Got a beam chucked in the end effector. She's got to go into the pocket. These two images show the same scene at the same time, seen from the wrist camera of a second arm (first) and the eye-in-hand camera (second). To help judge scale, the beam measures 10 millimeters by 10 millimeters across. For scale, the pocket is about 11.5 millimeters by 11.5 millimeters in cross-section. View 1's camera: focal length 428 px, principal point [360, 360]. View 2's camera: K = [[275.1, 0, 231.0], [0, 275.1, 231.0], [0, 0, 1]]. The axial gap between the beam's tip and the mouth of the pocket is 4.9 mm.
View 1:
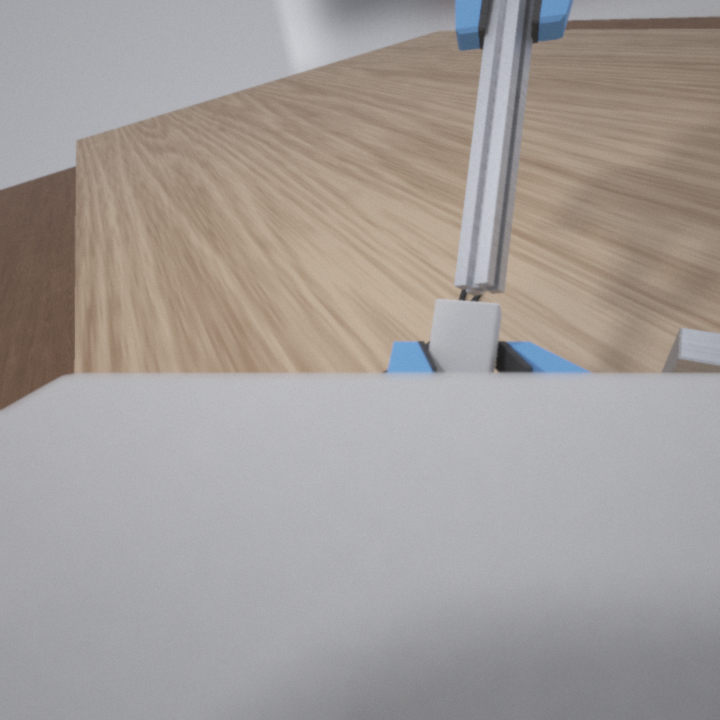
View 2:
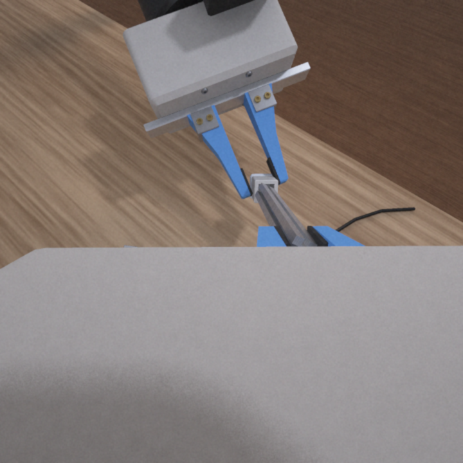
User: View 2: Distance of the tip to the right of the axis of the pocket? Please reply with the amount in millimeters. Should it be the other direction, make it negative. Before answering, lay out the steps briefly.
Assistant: Tip at [264, 191], pocket at [266, 191]
Gap along the axis ≈ 4.9 mm
Pushed straight in, it lands at [263, 190]
Its miss has a component of 2.7 px to the left
Scale that way ≈ 1.39 px/mm
Offset = 2.7 / 1.39 = 1.9 mm
So: -1.9

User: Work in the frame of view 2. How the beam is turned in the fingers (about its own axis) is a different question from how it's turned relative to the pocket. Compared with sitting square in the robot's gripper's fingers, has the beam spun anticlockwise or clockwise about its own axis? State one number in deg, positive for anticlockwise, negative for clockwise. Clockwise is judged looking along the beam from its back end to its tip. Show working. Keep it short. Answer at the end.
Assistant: Across its tip, its midline runs from [261, 198] to [267, 185]
Square in the fingers, that would run from [264, 198] to [264, 184]
So it's rolled about 26° clockwise
So: -26

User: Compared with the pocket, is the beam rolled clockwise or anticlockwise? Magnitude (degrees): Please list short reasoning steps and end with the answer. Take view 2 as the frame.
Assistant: Across its tip, its midline runs from [261, 198] to [267, 185]
Matched to the pocket, that would run from [264, 198] to [264, 184]
So it's rolled about 26° clockwise
So: Clockwise, 26 degrees

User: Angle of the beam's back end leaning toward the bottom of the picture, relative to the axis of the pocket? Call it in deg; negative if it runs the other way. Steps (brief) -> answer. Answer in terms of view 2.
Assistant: Tip at [264, 191]
50 mm back along its center line: [278, 215]
If it were straight, that would be at [276, 209]
The difference has a component of 5.3 px toward the bottom of the picture
At about 1.82 px/mm, that's 5.3 / 1.82 = 2.9 mm
Its back end leans asin(2.9 / 50) = 3° that way, so its tip points toward the top of the picture
So: 3

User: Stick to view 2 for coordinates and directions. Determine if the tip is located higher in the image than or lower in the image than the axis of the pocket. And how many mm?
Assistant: Higher, 1.0 mm

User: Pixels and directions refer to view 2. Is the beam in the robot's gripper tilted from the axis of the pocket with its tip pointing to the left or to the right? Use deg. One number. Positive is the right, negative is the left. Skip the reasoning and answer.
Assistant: -1
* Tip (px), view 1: [479, 289]
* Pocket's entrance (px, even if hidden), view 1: [469, 306]
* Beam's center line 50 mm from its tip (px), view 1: [498, 122]
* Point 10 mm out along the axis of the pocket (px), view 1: [474, 272]
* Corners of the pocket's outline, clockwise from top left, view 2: [258, 183], [274, 183], [273, 199], [257, 199]
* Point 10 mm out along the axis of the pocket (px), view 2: [268, 194]
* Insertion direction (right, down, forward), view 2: [-0.02, -0.33, 0.94]
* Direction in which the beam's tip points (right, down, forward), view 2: [-0.05, -0.38, 0.92]
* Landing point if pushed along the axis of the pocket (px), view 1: [476, 306]

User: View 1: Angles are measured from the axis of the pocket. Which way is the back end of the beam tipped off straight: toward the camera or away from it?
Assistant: The back end is tipped away from the camera.

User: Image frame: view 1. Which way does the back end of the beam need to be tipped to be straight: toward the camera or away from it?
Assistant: The back end needs to be tipped toward the camera.

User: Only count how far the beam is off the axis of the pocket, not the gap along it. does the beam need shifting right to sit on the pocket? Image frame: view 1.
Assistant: no
